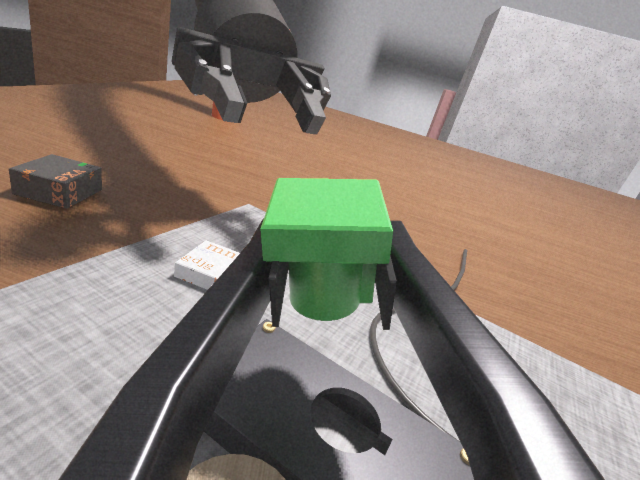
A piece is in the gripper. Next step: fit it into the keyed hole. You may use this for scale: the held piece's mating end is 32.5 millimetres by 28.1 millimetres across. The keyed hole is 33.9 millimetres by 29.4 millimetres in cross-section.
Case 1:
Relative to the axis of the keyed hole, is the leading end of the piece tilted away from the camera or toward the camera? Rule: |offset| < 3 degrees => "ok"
away

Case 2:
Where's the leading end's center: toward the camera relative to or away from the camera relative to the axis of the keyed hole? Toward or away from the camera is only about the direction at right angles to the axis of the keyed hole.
away

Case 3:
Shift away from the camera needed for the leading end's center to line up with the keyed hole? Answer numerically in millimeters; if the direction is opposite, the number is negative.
-14.8

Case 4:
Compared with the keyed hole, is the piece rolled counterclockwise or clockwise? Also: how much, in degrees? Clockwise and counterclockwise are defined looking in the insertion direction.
30 degrees counterclockwise

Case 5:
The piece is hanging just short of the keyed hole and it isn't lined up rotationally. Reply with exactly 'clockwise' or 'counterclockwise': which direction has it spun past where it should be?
counterclockwise

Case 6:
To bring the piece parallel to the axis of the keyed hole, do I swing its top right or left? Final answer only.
right

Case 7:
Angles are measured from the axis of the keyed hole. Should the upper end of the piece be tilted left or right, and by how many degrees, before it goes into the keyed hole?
Right, 12 degrees

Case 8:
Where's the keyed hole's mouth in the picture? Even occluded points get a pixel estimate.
[346, 417]

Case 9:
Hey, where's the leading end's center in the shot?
[324, 296]

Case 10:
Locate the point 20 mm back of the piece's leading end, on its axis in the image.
[325, 254]

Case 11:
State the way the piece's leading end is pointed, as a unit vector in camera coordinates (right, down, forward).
[-0.01, 0.86, 0.52]

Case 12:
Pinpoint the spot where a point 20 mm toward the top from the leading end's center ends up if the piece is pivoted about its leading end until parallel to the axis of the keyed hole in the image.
[338, 254]

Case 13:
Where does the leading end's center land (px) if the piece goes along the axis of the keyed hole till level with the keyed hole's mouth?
[302, 368]
